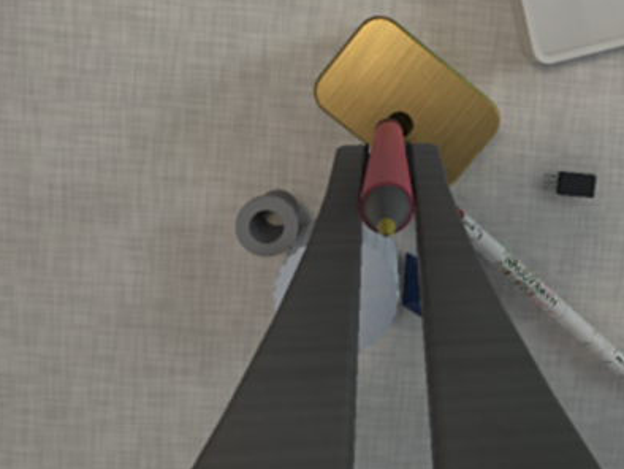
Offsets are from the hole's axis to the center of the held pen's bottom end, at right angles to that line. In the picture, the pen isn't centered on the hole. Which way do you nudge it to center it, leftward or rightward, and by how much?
Rightward, 3.5 mm

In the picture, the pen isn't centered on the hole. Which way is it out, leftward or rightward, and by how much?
Leftward, 3.5 mm
